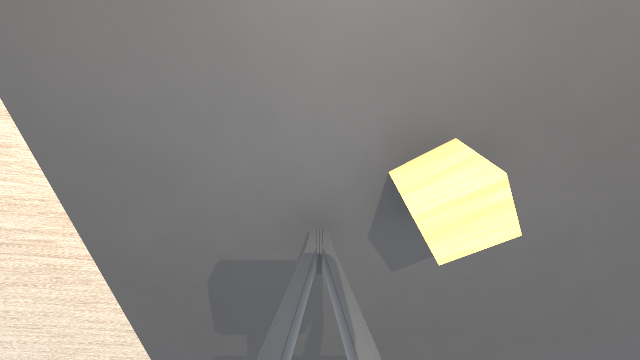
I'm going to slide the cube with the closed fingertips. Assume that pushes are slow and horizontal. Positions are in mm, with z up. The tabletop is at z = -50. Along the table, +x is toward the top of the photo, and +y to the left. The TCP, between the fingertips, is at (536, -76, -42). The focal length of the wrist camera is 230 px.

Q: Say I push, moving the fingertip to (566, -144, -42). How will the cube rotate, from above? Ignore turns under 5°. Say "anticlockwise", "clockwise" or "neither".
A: anticlockwise
